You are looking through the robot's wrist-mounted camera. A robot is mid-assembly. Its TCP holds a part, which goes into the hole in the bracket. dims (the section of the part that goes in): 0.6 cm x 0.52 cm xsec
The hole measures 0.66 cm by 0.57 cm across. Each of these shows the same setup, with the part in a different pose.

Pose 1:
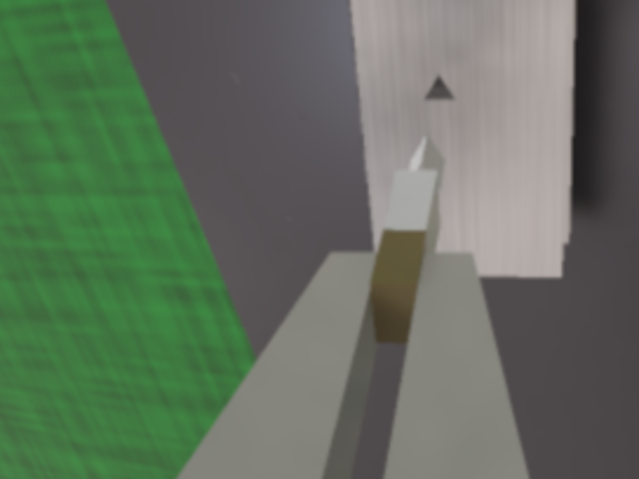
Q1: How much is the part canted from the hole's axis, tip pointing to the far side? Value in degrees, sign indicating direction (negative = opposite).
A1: 0.0
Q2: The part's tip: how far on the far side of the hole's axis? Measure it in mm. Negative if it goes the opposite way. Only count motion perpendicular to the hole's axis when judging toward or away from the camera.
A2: 0.0
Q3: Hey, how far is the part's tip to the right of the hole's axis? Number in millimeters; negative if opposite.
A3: 0.0
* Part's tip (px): (427, 150)
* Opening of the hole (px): (439, 91)
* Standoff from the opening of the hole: 24.0 mm

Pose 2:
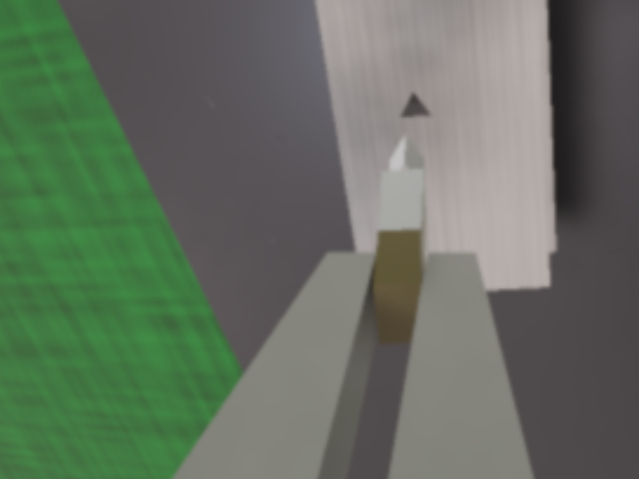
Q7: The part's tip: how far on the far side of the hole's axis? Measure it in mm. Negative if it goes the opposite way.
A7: -2.1
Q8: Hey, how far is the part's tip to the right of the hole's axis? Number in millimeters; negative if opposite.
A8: -0.3
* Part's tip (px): (406, 150)
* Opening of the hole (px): (415, 108)
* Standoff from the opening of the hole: 20.5 mm

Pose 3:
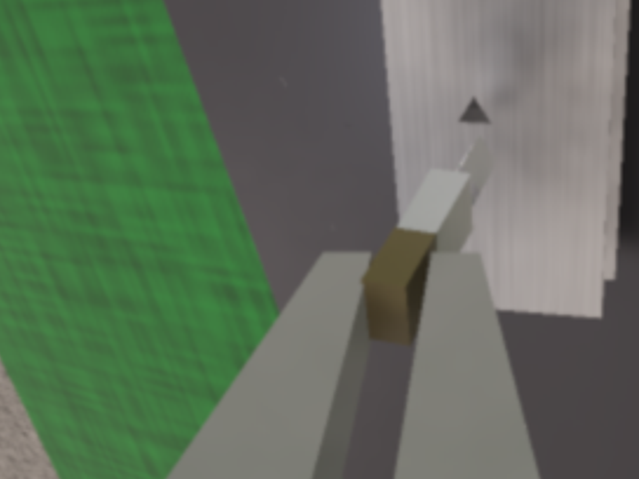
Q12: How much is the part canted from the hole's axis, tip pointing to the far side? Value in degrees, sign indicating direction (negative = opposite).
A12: -2.6
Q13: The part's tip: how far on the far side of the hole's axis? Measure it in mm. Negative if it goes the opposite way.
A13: 0.2
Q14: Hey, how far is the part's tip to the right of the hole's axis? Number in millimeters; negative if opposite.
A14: 3.3
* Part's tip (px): (480, 151)
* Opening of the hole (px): (474, 114)
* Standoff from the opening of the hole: 11.4 mm
